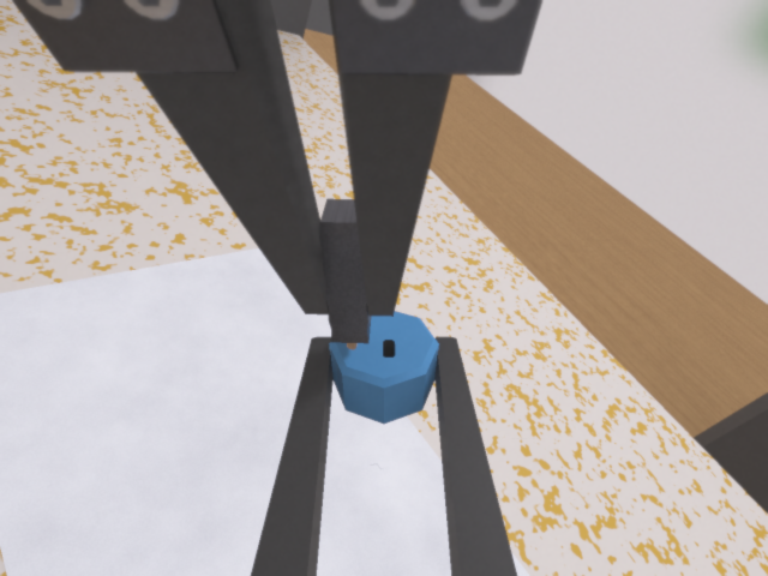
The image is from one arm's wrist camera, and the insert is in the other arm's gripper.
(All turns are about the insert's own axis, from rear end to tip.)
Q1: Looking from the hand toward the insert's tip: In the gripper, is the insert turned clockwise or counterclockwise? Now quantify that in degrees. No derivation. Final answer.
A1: 0°
